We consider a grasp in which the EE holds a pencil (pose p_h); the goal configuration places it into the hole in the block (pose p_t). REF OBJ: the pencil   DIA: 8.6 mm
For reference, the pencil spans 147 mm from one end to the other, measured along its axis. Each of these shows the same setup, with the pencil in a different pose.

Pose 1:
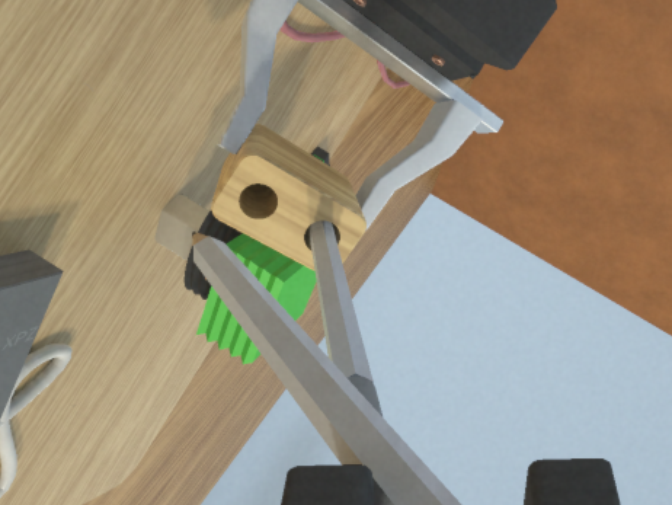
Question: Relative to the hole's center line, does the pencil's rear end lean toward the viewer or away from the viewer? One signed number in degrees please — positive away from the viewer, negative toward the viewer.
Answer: -6
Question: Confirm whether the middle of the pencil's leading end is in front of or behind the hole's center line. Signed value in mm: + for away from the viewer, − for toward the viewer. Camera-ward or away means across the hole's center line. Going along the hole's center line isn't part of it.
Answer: 5.2

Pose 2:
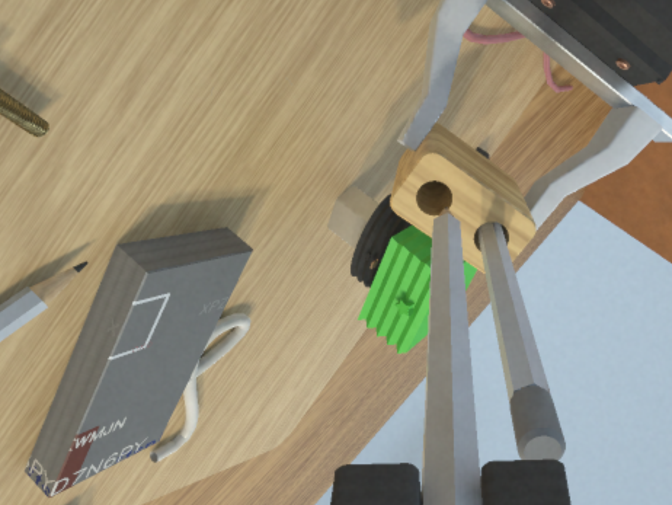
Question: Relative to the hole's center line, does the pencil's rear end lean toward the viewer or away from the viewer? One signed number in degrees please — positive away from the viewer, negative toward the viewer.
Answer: 0
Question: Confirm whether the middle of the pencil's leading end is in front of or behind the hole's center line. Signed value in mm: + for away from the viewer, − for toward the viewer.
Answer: -0.2

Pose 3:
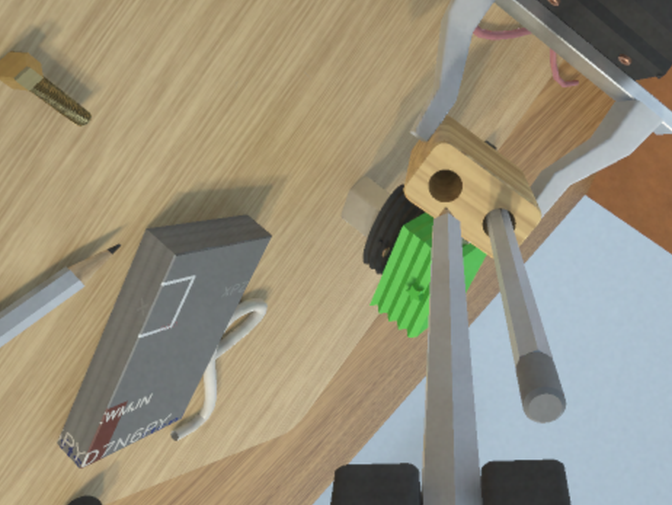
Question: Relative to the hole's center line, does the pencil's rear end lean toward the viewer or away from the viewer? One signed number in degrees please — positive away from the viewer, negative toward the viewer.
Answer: 0
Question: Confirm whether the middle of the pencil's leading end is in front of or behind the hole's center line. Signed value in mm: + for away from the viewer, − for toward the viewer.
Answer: 0.0

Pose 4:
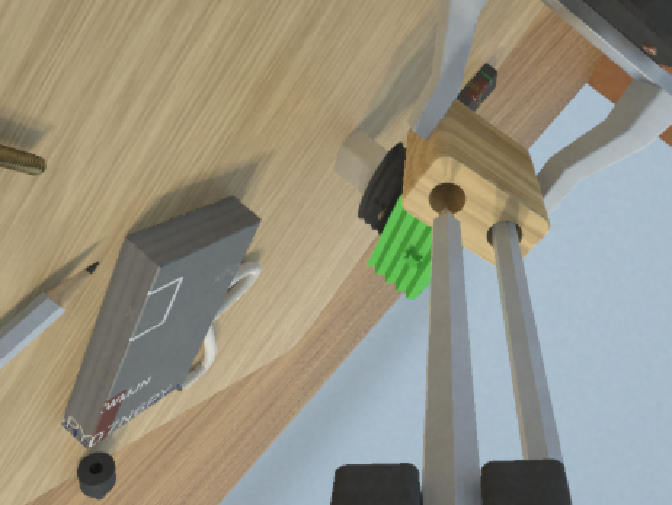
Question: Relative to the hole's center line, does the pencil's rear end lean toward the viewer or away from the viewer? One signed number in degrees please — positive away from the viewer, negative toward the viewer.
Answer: -13
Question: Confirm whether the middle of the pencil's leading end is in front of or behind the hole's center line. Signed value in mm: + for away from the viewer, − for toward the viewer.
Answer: -0.3

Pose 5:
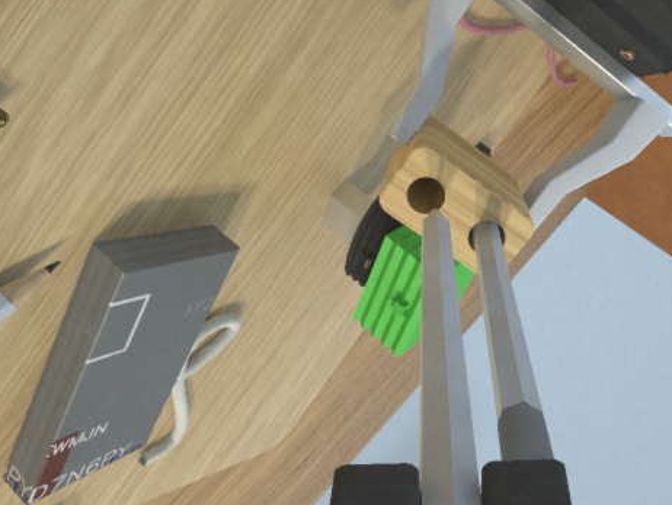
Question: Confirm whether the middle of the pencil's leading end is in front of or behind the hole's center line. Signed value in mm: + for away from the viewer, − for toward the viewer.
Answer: 3.7

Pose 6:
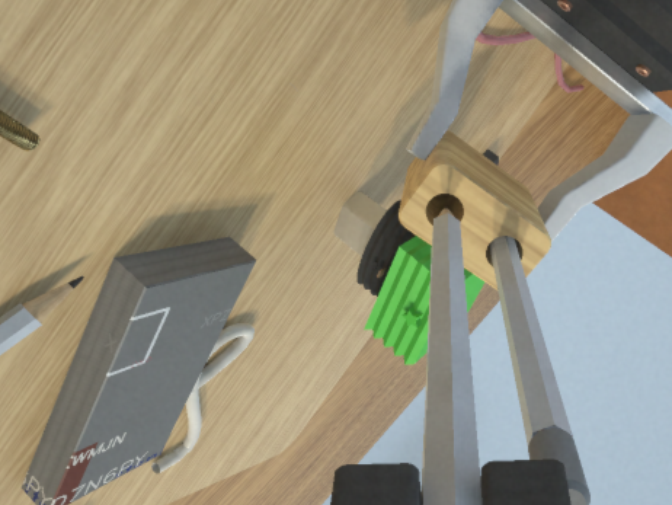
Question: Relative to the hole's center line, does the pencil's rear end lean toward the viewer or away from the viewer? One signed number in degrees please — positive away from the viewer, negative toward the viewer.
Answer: 0
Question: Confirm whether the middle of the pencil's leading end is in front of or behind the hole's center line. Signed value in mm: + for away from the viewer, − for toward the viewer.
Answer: -1.3

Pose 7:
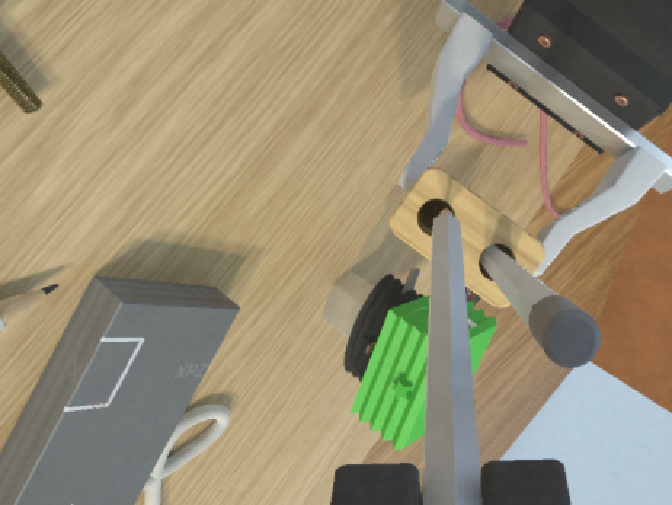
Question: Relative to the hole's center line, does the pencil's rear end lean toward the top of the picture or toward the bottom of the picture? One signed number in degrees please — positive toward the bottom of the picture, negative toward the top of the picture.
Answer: 17
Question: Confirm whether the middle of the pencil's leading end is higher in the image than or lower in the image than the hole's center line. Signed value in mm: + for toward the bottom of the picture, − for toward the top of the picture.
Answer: -3.0

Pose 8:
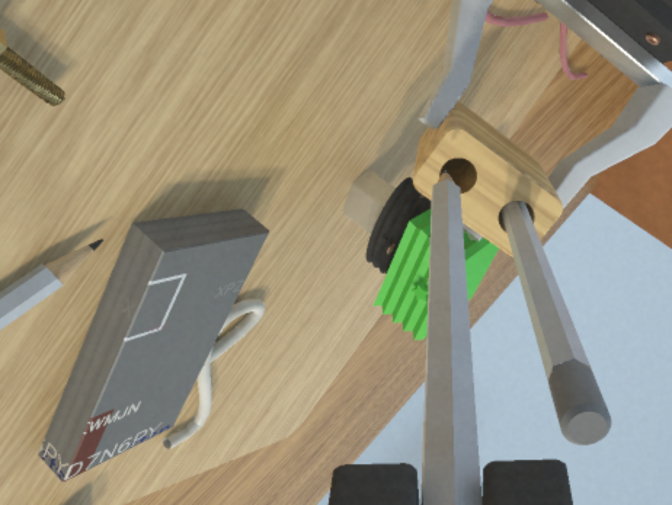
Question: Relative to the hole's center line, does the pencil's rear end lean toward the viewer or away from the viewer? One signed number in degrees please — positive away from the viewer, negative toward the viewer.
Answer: 6
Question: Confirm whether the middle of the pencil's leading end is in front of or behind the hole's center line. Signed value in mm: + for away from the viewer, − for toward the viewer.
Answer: -3.9
